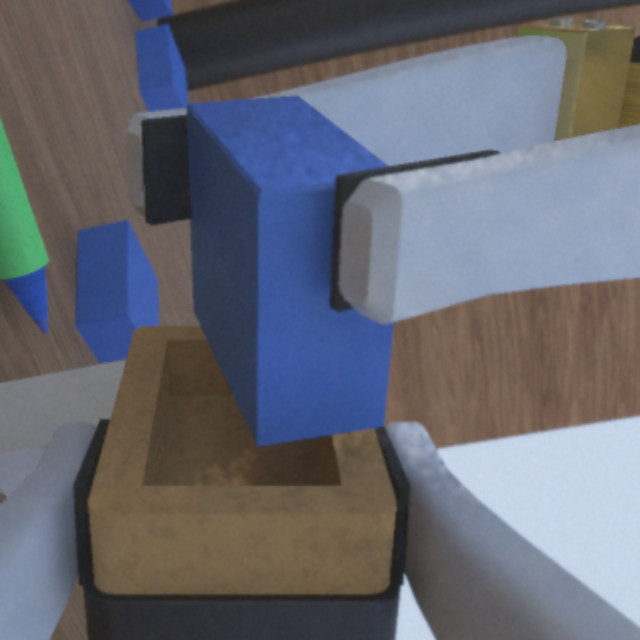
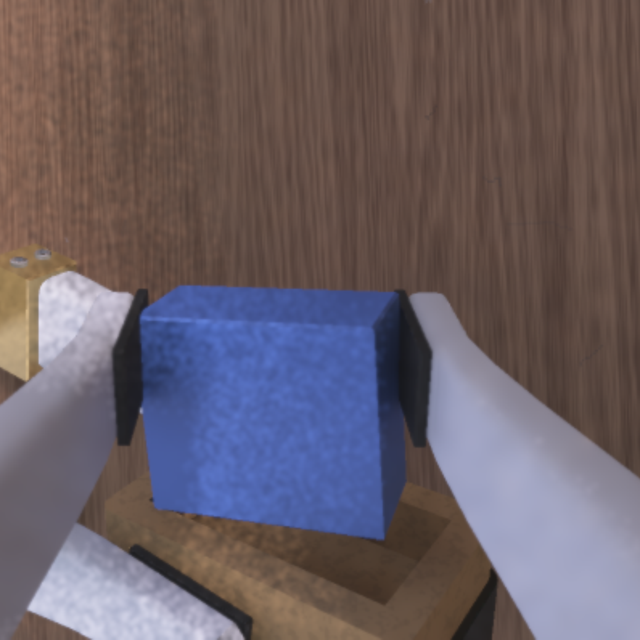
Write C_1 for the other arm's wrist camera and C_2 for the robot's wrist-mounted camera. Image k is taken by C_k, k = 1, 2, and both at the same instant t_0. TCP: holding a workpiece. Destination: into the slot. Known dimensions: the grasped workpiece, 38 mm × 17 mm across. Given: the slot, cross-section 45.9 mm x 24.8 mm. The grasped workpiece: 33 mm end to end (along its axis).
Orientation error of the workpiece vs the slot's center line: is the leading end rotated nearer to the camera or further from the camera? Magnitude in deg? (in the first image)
Further, 5.9 degrees

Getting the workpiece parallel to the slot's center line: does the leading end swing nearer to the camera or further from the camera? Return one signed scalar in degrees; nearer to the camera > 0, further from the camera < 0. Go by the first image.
5.9

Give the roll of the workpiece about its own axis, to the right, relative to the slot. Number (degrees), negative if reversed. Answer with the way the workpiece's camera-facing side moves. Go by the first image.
14.4

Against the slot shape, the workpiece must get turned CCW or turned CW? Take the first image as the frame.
CW

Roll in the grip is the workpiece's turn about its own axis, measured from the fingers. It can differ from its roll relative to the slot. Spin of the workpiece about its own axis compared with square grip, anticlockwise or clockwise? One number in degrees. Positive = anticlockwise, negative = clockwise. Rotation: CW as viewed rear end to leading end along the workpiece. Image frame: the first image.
-20.1

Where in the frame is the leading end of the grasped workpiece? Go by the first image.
[278, 365]

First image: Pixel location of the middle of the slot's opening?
[240, 400]

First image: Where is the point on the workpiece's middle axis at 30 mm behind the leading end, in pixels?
[282, 162]

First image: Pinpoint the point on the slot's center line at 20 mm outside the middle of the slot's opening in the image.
[241, 271]

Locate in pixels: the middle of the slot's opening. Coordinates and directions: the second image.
[297, 509]

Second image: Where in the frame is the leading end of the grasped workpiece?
[281, 497]

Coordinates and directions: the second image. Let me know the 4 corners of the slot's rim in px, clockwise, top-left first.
[148, 500], [232, 439], [451, 520], [384, 605]

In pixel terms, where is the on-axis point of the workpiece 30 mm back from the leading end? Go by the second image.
[267, 325]

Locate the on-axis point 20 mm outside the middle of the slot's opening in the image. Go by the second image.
[298, 406]

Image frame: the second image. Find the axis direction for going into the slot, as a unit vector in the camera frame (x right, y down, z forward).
[0.00, 0.95, 0.31]

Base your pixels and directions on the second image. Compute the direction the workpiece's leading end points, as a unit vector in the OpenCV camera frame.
[0.08, 0.97, 0.25]

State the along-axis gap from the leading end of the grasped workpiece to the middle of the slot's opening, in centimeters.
0.6 cm

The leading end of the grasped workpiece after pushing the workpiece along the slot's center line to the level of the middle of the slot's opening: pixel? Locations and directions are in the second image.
[281, 526]

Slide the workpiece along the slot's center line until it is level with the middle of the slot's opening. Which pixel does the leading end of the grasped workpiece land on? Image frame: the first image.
[277, 400]

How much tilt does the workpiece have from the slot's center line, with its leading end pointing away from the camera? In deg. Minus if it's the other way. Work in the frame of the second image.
-3.5

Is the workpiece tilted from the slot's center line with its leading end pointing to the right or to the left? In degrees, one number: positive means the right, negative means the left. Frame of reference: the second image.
4.7
